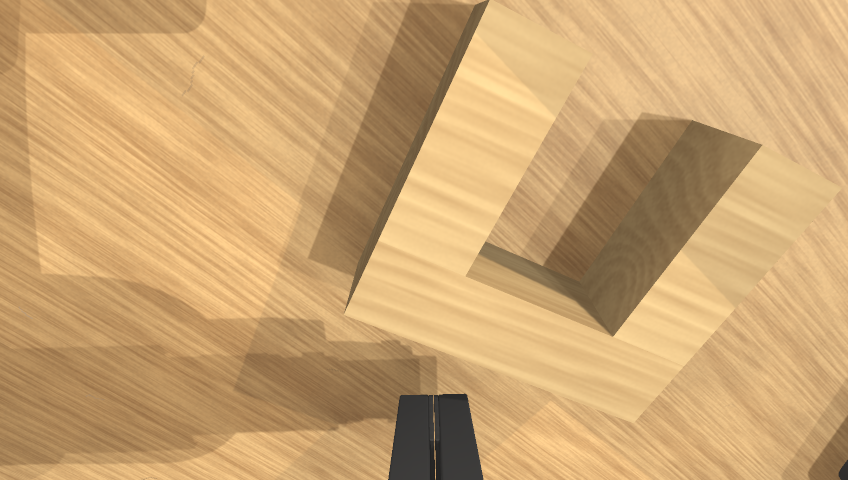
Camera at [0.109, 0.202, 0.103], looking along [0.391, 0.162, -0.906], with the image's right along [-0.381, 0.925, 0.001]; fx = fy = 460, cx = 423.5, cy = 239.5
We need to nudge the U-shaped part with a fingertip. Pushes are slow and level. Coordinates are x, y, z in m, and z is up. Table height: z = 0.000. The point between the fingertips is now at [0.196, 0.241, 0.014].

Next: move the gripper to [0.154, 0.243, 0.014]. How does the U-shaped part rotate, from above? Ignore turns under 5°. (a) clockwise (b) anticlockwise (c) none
c
